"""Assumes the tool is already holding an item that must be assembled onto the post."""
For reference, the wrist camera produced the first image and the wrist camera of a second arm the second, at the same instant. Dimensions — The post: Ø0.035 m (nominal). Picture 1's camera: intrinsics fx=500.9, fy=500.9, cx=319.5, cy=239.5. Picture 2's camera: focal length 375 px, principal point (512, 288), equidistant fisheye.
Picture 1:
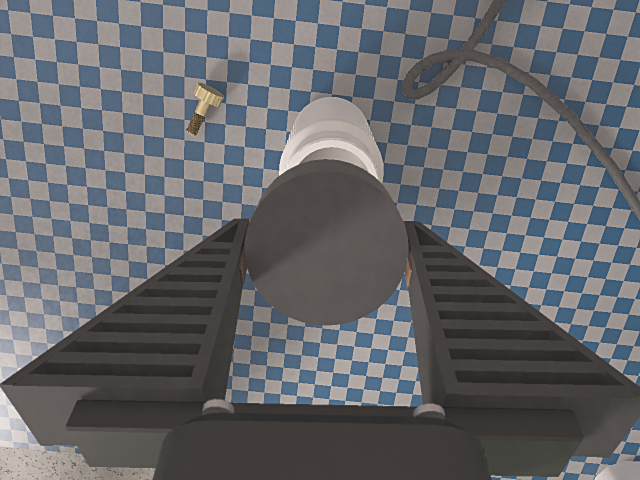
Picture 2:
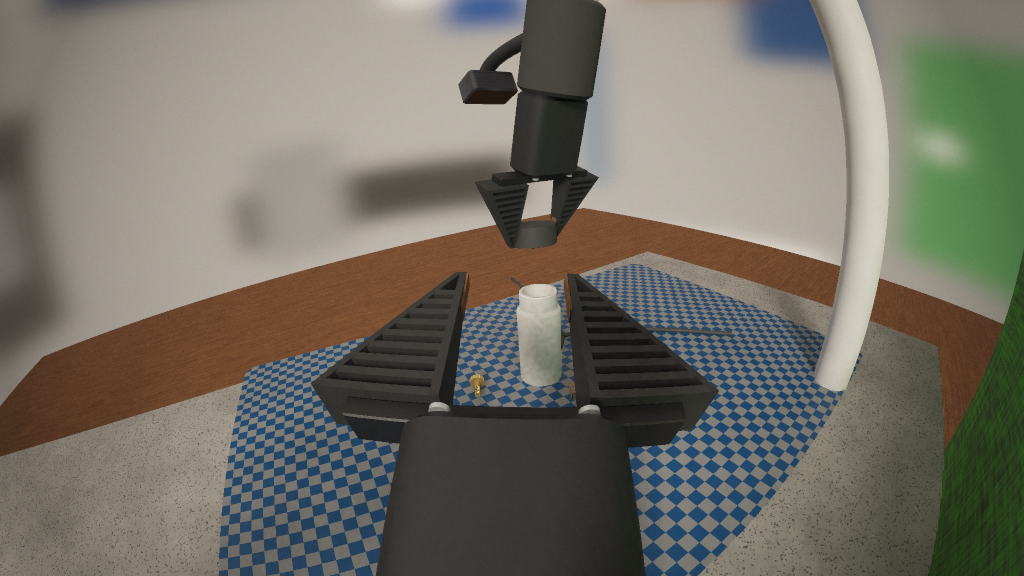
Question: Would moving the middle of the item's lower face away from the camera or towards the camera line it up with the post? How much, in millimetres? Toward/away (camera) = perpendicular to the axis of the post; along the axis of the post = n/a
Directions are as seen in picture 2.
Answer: 0.8 mm away
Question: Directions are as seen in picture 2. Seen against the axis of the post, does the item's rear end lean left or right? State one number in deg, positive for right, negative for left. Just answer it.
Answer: -2
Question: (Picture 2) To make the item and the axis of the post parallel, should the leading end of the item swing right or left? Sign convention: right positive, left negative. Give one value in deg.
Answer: -2
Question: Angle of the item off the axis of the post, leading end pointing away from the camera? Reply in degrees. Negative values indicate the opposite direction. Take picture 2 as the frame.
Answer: -3
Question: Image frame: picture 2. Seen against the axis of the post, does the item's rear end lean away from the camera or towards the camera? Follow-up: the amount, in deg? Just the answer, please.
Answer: 3° away
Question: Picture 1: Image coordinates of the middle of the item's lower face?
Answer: (326, 231)
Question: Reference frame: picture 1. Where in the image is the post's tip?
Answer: (331, 186)
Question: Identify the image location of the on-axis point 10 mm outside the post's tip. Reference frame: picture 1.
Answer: (331, 194)
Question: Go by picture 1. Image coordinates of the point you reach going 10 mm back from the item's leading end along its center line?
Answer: (326, 243)
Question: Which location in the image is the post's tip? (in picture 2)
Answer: (537, 290)
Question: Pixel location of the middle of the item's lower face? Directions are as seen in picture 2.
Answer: (533, 243)
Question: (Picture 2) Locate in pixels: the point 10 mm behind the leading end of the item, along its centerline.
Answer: (533, 232)
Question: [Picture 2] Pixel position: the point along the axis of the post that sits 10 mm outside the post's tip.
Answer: (537, 280)
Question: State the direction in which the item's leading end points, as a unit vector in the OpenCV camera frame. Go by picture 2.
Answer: [0.09, 0.94, 0.31]
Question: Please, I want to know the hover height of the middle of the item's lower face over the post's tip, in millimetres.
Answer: 44.7
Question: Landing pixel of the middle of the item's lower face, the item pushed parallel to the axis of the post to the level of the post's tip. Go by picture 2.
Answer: (536, 290)
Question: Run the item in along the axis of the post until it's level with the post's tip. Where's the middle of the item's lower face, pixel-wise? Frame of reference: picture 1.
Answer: (326, 185)
